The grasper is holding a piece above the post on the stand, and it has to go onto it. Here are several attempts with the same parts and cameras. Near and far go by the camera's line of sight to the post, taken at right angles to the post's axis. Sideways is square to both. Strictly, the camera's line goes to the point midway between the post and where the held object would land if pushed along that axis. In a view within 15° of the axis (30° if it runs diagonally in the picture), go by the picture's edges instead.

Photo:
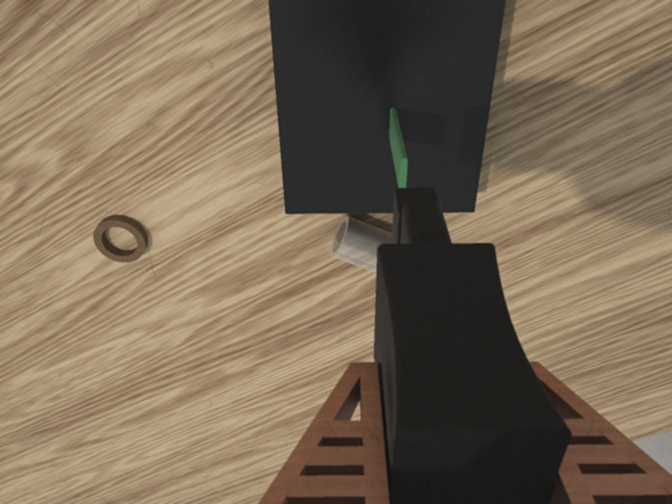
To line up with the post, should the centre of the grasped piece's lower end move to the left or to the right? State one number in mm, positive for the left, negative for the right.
0.0

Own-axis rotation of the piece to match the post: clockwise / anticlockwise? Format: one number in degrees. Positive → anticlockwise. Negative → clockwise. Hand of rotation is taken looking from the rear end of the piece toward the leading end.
0

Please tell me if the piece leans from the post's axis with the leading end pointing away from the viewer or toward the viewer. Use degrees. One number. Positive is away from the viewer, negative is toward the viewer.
0

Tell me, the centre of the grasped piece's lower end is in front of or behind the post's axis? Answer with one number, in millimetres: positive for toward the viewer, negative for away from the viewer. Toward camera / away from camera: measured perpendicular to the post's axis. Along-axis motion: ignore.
0.0

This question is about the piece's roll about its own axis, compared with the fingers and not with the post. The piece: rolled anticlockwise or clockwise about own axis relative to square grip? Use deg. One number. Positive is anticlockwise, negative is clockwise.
0

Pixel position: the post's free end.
(403, 176)

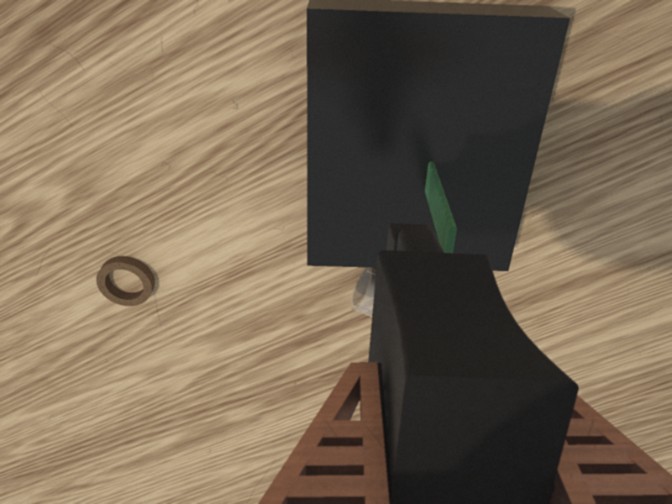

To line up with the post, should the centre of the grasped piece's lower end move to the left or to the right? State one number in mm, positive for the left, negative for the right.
-13.6

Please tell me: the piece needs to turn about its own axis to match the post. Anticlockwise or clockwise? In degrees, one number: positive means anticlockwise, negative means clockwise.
1

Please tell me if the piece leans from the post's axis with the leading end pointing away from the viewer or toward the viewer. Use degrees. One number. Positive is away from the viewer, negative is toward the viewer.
10

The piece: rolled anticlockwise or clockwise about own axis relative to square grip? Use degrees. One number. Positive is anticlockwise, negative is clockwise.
-4

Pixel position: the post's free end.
(450, 245)

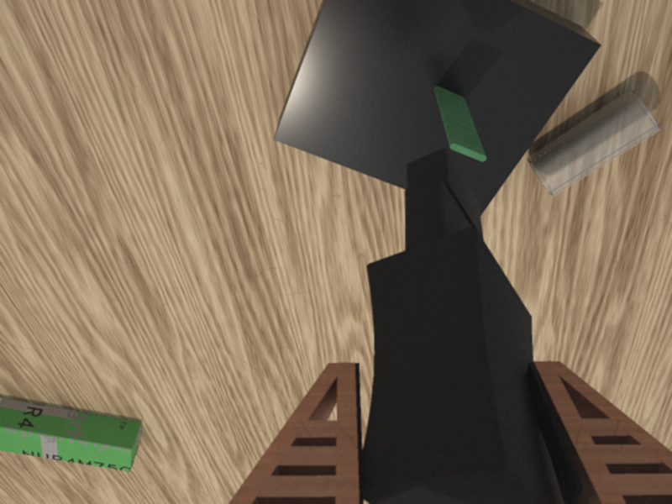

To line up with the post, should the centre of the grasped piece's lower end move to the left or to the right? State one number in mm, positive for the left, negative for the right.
-8.9

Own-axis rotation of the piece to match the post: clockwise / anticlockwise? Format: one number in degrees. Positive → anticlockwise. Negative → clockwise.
35

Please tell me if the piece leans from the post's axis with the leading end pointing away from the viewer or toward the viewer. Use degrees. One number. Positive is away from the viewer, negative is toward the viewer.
-7

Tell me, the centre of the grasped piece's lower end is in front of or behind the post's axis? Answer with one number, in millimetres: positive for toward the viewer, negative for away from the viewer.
10.5

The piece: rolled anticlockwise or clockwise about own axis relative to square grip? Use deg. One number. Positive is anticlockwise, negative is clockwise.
32

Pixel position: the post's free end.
(468, 152)

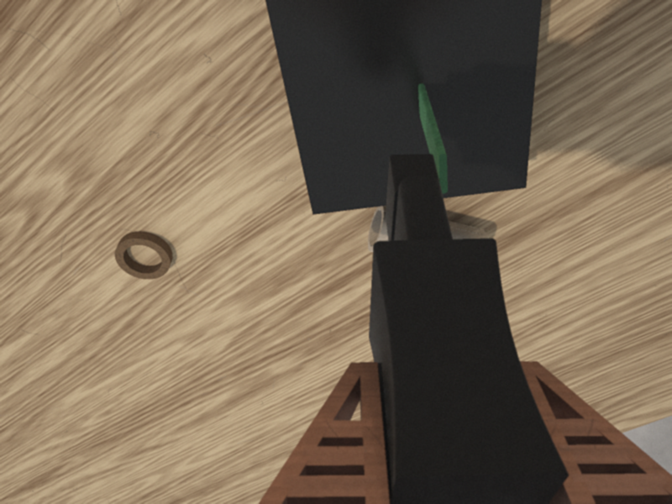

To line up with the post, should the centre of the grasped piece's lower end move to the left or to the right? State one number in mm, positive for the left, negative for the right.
-9.7

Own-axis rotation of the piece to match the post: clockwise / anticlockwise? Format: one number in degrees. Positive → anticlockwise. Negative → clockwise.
8

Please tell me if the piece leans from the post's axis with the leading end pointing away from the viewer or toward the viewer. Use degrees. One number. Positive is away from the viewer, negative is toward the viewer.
-7

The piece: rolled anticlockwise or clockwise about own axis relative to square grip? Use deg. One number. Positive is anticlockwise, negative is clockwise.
0

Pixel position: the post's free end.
(443, 174)

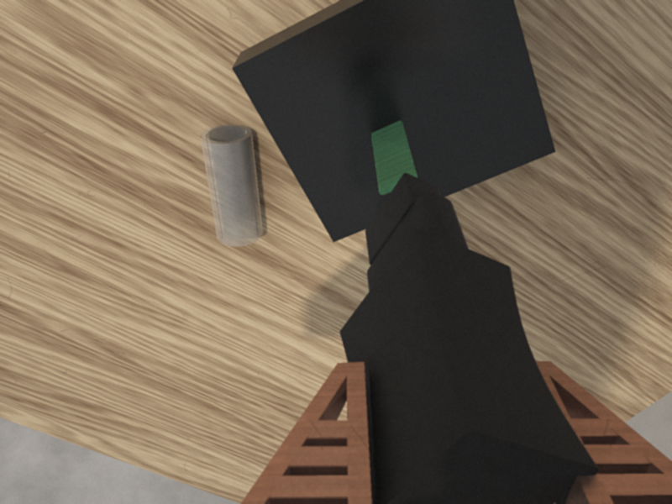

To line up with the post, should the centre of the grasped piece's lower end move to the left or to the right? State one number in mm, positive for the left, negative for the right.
-0.7

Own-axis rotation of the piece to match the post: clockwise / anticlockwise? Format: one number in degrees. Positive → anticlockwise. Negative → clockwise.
-37

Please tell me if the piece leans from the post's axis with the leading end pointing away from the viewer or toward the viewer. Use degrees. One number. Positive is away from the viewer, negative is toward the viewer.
-5

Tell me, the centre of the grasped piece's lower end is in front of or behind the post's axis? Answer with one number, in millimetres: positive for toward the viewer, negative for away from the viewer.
3.1

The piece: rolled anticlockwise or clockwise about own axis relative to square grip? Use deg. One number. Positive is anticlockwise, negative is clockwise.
-28

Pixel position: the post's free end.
(398, 185)

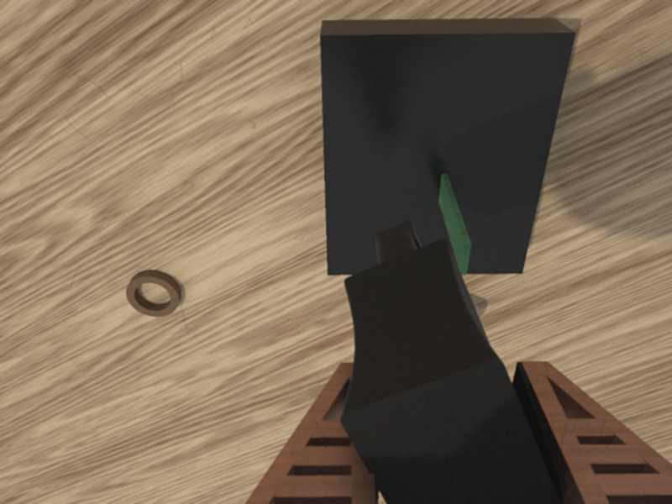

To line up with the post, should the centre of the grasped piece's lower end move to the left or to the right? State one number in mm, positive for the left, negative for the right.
-16.7

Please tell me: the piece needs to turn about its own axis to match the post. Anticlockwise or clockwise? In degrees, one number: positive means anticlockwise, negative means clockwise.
-24

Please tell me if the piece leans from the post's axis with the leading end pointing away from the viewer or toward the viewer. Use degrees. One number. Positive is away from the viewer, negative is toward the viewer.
12

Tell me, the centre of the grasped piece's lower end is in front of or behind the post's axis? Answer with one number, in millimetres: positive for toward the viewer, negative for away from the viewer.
10.9

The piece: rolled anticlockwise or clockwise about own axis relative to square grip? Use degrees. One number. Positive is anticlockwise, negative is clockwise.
24

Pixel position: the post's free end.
(465, 258)

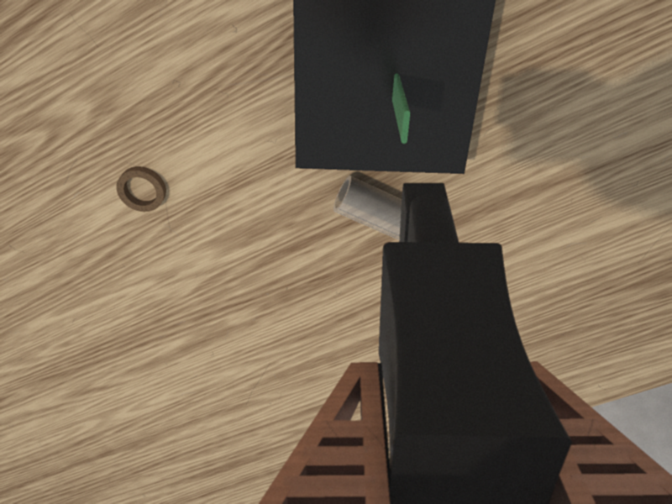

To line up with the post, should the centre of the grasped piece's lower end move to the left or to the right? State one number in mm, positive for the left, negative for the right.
-1.9

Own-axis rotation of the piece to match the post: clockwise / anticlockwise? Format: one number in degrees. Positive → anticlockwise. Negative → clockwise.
-3

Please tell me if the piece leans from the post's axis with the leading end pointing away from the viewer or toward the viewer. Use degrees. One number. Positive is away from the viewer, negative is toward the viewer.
-1

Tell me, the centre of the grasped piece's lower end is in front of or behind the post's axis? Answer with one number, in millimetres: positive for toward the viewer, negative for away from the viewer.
-0.3

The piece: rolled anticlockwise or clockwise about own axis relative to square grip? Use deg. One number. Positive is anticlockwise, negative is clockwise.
0

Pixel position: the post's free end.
(405, 127)

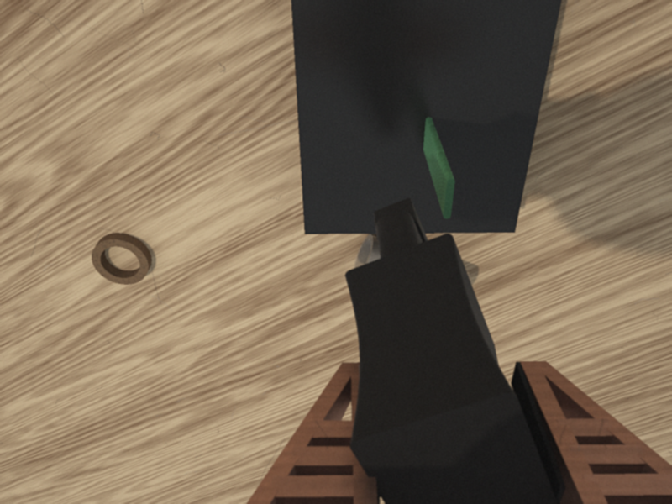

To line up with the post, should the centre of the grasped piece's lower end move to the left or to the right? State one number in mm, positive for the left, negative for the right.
-14.0

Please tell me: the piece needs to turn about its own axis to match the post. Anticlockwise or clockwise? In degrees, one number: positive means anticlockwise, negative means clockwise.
-23

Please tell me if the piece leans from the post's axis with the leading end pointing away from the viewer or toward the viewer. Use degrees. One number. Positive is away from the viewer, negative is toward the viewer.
4

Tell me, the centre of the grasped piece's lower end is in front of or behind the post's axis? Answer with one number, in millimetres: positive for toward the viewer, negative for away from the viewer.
-6.3

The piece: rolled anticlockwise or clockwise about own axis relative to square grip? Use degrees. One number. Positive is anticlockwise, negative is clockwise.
23

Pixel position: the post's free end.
(448, 199)
